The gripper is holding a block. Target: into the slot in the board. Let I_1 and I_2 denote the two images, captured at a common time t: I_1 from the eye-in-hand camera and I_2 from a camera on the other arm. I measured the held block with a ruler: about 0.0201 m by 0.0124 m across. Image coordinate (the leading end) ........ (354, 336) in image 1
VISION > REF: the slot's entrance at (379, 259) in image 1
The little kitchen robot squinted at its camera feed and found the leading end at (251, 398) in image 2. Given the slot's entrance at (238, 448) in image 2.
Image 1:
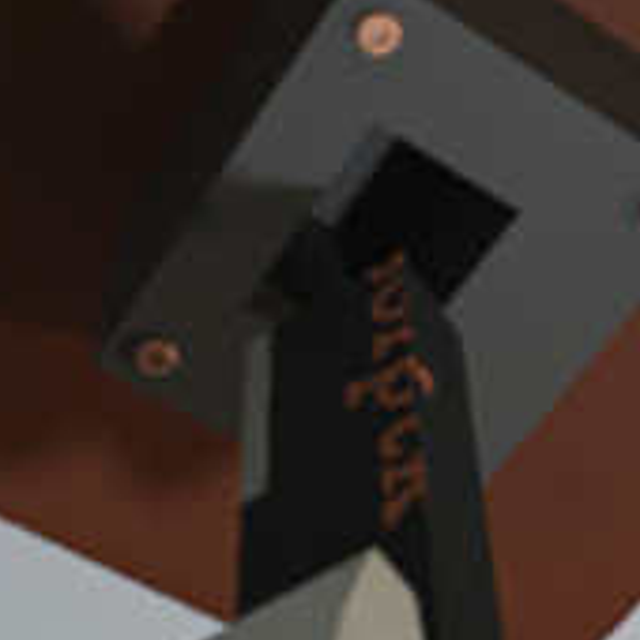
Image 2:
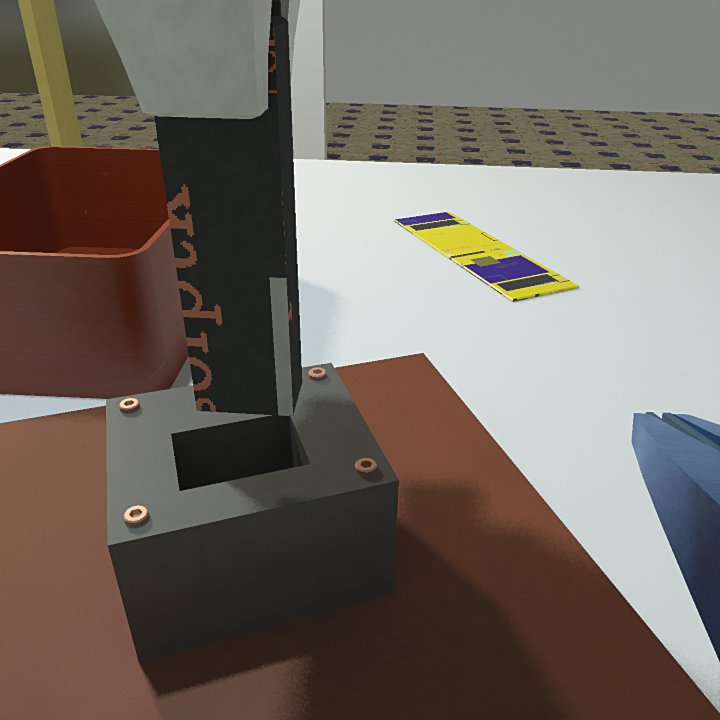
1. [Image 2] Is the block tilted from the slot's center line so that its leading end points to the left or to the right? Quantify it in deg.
0 degrees
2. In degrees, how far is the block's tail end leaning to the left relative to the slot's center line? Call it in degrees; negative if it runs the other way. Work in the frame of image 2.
0
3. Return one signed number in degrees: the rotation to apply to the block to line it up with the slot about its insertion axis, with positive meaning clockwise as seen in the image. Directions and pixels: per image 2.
-23
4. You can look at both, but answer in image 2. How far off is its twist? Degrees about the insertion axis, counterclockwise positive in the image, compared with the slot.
-23
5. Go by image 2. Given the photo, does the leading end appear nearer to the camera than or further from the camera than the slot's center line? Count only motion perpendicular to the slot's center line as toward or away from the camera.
Nearer
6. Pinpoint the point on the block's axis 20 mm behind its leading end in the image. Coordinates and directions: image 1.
(359, 435)
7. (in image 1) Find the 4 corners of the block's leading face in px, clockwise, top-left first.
(256, 341), (398, 258), (451, 331), (312, 410)
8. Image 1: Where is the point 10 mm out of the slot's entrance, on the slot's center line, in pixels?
(383, 301)
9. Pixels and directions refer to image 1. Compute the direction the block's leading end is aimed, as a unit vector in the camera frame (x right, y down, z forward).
[-0.05, -0.61, 0.79]
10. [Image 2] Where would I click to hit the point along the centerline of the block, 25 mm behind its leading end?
(242, 292)
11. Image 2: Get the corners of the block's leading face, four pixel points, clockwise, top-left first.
(215, 382), (298, 387), (290, 416), (201, 411)
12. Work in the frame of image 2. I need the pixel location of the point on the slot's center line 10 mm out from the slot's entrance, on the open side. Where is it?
(234, 412)
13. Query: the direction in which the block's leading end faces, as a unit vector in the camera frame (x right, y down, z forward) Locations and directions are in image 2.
[-0.01, 0.85, 0.52]
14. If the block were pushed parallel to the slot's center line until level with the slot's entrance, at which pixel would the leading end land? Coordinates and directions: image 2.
(256, 449)
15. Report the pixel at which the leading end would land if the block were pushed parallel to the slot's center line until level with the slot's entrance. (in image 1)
(351, 276)
